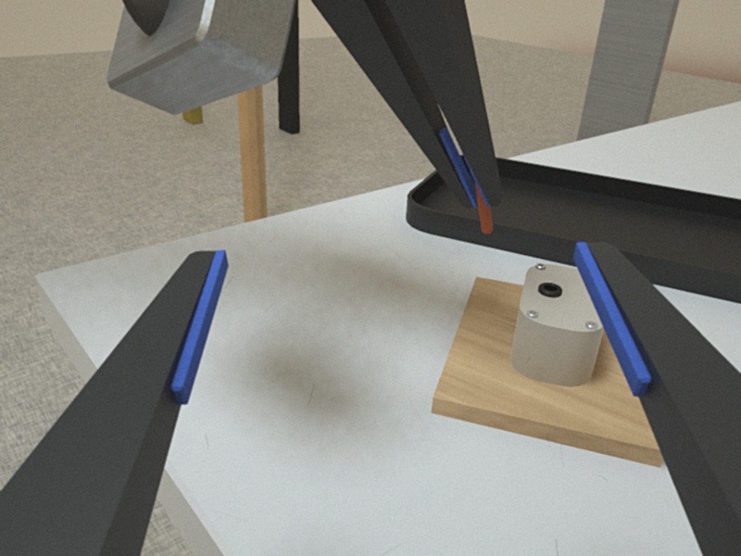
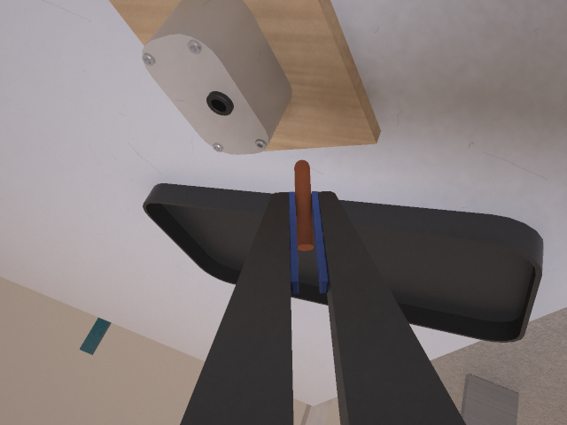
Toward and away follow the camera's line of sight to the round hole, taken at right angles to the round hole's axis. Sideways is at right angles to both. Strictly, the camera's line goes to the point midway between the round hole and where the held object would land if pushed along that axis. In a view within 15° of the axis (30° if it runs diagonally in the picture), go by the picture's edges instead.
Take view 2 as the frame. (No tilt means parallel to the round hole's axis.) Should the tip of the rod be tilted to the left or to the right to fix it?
The tip should be tilted to the right.
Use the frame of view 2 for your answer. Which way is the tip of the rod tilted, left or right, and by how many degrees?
Left, 21 degrees
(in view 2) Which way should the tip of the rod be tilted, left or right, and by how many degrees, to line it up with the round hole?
Right, 21 degrees
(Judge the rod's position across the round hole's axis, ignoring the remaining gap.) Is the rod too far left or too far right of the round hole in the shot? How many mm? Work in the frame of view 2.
Right, 33 mm
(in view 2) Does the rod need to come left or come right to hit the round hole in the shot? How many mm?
Left, 33 mm
